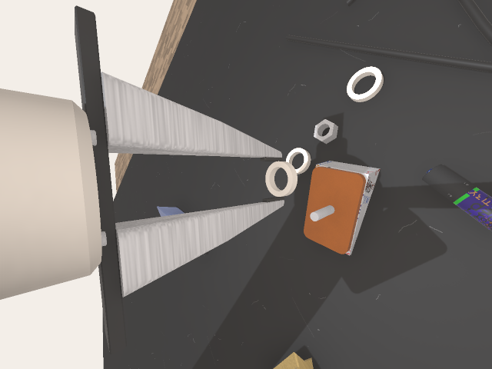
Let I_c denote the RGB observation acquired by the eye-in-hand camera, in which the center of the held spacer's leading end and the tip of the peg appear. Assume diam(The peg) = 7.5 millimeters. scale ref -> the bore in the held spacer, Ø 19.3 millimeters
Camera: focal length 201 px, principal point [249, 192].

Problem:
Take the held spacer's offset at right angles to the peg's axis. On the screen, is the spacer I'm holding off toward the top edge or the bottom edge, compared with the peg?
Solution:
top
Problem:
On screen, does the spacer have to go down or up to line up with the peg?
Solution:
Down
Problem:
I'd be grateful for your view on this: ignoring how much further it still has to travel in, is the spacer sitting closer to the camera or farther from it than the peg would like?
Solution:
farther
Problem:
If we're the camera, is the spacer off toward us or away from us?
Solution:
away from us
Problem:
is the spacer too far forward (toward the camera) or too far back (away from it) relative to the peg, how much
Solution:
too far back, 9 mm
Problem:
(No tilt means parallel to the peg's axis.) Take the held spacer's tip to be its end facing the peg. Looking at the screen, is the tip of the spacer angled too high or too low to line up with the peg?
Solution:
Too low
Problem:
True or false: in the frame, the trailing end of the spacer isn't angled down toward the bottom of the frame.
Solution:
True
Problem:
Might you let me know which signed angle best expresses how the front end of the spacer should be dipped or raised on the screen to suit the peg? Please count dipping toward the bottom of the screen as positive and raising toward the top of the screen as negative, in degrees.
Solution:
-5°
